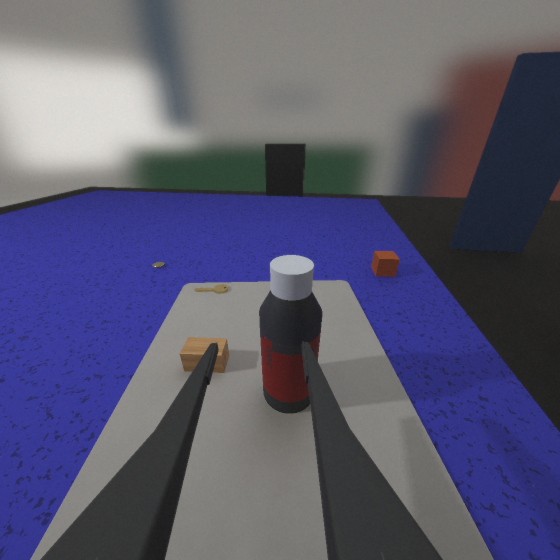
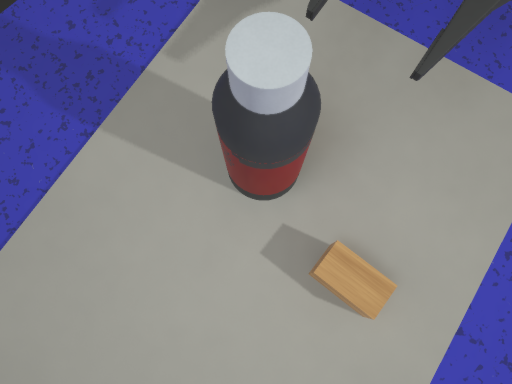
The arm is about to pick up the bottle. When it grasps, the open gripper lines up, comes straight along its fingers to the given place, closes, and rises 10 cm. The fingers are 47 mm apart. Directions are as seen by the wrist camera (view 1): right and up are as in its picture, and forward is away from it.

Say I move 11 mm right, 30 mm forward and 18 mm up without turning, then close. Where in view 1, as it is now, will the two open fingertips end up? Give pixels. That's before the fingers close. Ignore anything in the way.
(245, 308) and (313, 307)

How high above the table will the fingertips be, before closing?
93 mm

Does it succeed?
No
